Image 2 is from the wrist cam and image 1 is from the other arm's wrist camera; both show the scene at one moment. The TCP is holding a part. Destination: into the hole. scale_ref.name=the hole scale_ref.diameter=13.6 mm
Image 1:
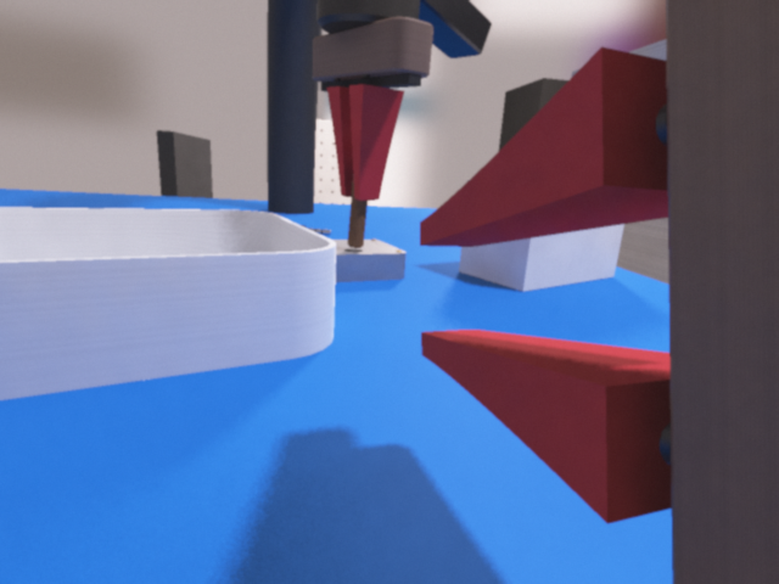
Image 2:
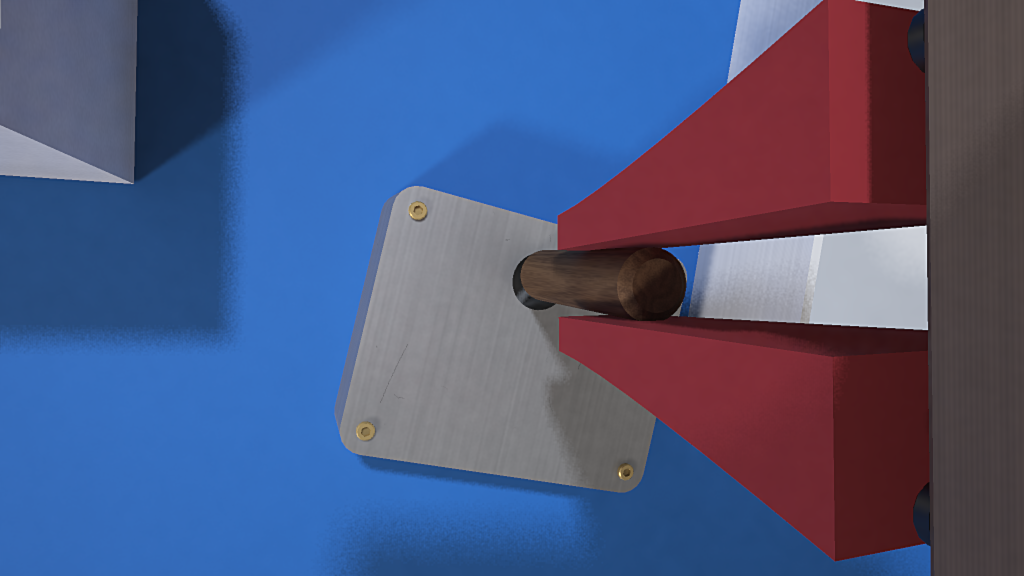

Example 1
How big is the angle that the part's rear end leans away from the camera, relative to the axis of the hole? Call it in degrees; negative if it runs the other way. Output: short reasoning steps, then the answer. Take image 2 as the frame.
If it were straight, the part would be seen about 21° from end-on
It's seen about 18° from end-on
Its rear end leans 21 - 18 = 3° nearer to the camera, so its leading end points further from the camera
Answer: -3

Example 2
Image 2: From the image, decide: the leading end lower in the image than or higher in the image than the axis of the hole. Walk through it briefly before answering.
Leading end at (542, 275), hole at (539, 281)
Gap along the axis ≈ 2.6 mm
Pushed straight in, it lands at (538, 274)
Its miss has a component of 6.7 px toward the top of the picture
Scale that way ≈ 4.22 px/mm
Offset = 6.7 / 4.22 = 1.6 mm
Answer: Higher

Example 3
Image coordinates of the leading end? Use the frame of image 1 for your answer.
(355, 247)

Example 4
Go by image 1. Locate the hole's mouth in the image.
(353, 250)

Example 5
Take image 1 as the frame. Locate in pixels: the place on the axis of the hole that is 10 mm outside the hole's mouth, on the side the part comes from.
(354, 236)

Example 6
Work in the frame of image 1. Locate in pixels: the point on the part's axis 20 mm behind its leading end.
(357, 219)

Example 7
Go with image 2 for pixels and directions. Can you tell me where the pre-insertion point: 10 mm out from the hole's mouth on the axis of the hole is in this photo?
(555, 283)

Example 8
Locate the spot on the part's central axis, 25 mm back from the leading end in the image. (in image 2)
(581, 278)

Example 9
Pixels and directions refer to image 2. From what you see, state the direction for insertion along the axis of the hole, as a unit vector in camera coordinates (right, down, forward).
[-0.31, -0.05, 0.95]

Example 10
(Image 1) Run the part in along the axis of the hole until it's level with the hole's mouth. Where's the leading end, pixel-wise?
(355, 250)
